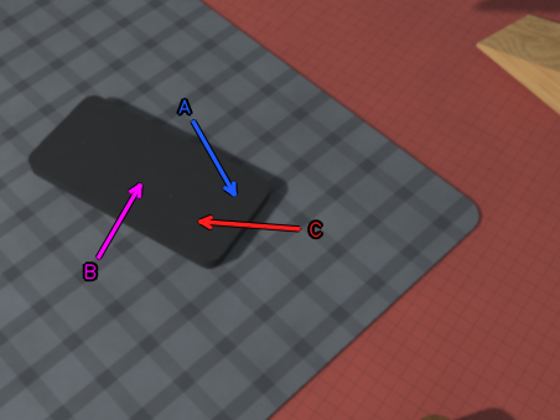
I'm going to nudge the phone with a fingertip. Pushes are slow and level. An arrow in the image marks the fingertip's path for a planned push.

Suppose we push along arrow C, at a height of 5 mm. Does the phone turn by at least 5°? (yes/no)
yes
